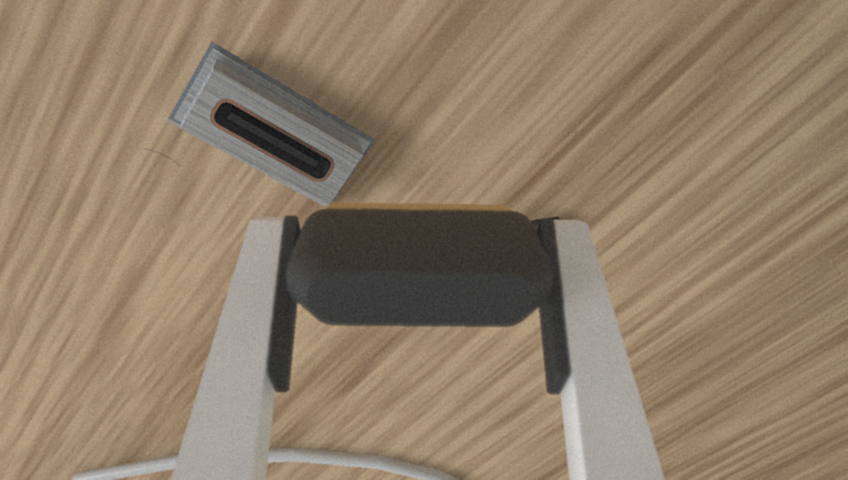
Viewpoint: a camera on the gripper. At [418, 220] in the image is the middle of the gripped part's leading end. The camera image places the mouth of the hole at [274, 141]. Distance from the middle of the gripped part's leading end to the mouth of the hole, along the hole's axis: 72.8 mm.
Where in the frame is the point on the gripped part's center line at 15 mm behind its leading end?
[419, 255]
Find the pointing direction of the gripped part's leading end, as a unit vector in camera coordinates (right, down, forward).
[-0.01, -0.39, 0.92]
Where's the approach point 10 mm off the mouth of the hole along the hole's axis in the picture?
[273, 155]
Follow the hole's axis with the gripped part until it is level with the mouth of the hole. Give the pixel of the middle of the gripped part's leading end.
[377, 95]
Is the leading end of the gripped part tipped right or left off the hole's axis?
Right
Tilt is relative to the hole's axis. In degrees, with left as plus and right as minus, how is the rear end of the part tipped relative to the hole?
+8°
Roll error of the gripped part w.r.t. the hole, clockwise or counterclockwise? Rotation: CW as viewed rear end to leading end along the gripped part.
Counterclockwise
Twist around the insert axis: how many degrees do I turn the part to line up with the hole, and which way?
34°, clockwise
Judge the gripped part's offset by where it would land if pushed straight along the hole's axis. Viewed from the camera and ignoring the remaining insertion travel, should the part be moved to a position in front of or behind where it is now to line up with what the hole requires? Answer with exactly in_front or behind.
behind
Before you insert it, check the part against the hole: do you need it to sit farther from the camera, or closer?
Farther
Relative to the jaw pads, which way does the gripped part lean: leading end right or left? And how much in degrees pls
0°
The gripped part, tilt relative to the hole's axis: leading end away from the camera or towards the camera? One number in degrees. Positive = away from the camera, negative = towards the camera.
6
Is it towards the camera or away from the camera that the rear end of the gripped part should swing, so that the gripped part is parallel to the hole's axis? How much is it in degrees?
6° away
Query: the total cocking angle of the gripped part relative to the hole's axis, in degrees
10
